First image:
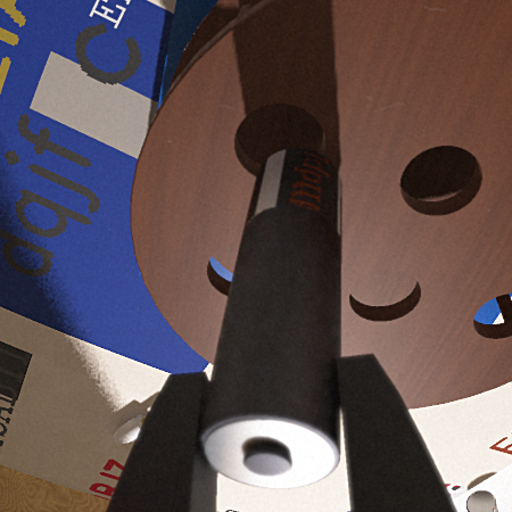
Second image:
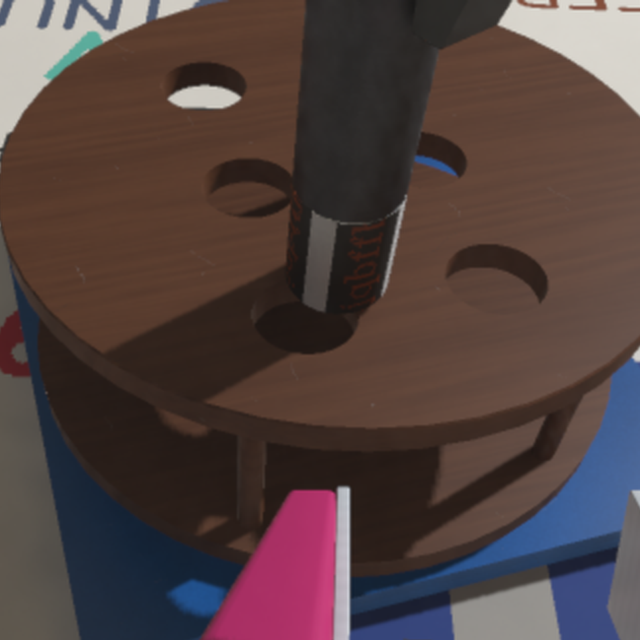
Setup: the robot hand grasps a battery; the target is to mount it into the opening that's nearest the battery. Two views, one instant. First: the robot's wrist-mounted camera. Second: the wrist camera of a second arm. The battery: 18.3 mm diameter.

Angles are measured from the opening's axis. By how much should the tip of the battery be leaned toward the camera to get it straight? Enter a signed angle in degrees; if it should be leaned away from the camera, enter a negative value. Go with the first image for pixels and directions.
2.2°
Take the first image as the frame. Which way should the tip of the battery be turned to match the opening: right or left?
Left
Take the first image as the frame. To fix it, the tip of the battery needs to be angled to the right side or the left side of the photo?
It needs to be angled to the left side.
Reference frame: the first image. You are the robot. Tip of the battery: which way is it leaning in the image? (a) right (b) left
a
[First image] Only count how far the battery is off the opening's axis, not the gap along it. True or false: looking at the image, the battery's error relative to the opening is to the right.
True
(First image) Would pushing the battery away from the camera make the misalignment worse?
Yes
